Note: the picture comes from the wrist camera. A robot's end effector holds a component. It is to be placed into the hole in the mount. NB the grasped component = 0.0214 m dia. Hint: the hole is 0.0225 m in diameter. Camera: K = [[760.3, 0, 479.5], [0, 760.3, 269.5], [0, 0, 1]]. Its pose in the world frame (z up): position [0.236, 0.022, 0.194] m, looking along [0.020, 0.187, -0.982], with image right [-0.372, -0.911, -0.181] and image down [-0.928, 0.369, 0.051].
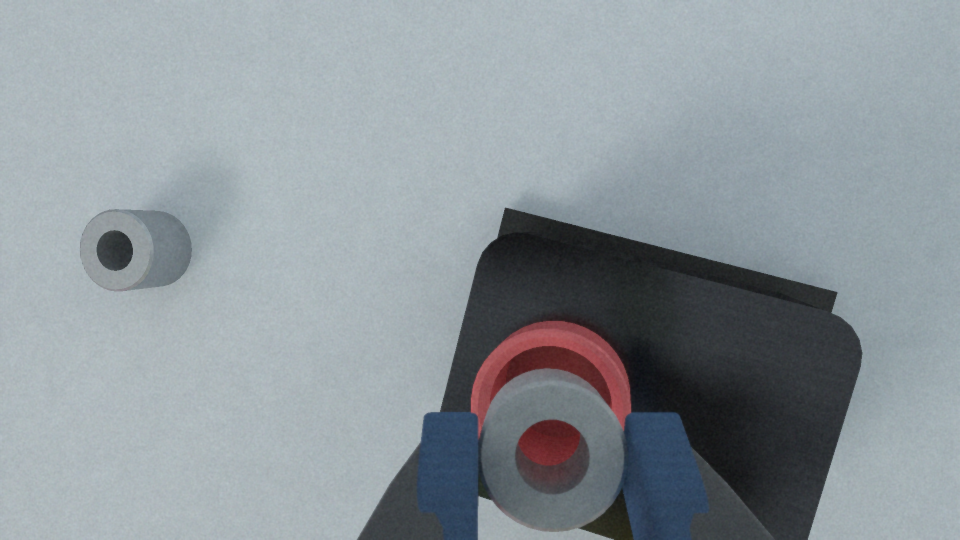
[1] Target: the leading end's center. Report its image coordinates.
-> (548, 433)

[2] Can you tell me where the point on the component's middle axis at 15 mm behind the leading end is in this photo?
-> (551, 452)

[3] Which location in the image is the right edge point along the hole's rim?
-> (611, 411)

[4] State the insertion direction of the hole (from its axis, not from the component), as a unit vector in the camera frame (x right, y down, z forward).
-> [0.18, -0.05, 0.98]

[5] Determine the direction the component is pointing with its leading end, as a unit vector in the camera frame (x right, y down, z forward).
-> [0.06, 0.03, 1.00]

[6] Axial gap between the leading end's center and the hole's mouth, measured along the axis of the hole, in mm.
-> Unclear when looking along the axis: about 6 to 21 mm. A look from the side would settle it.

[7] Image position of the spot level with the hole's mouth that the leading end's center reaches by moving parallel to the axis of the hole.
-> (554, 414)

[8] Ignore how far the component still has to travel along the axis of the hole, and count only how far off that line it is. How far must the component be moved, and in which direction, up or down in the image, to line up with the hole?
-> 1 mm up

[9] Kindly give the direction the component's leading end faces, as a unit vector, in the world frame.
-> [-0.03, 0.15, -0.99]

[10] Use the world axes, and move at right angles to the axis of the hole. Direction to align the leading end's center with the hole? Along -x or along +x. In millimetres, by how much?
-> +x, 1 mm

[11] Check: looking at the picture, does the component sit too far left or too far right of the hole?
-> Too far right

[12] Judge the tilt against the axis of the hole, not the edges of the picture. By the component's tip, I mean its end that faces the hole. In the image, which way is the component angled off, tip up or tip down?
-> Tip down

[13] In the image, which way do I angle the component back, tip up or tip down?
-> Tip up

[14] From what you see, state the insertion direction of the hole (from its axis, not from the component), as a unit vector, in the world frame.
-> [0.00, 0.00, -1.00]

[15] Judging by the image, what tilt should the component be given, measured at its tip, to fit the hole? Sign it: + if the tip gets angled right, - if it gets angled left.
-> 7.0°

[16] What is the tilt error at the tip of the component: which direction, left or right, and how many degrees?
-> Left, 7.0°
